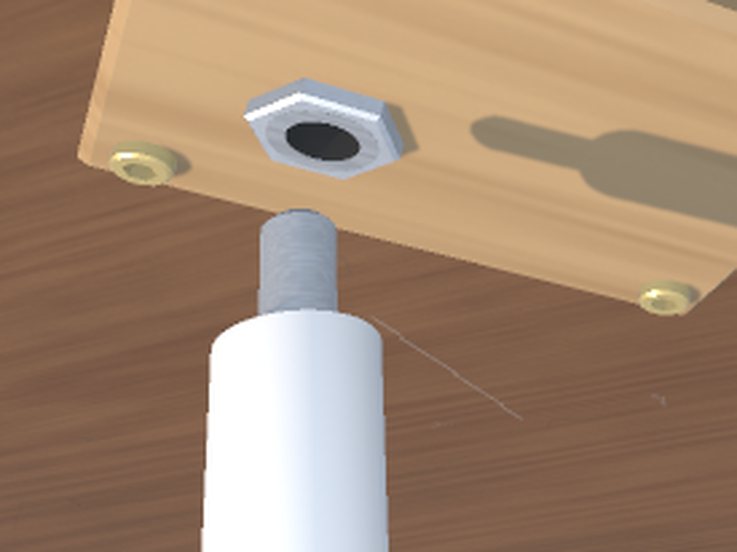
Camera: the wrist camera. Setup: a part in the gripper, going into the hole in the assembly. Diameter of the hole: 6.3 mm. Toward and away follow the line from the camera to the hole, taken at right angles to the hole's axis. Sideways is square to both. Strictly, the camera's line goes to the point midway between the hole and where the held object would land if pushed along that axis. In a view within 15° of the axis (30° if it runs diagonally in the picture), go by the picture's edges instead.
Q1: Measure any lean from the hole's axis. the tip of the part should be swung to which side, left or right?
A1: right

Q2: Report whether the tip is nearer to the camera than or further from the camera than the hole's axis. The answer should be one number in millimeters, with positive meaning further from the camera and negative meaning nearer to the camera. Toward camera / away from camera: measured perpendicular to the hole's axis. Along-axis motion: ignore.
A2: -6.1

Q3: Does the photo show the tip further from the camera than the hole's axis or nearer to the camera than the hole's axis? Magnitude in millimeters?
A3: nearer, 6.1 mm

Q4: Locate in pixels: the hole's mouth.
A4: (322, 141)

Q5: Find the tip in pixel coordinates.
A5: (298, 221)

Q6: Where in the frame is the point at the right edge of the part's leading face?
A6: (324, 222)

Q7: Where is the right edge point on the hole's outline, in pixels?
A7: (359, 149)

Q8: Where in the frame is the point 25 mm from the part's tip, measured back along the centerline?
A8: (297, 534)

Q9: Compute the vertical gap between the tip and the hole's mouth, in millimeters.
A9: 11.3 mm

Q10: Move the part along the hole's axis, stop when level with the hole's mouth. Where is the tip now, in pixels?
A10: (330, 104)
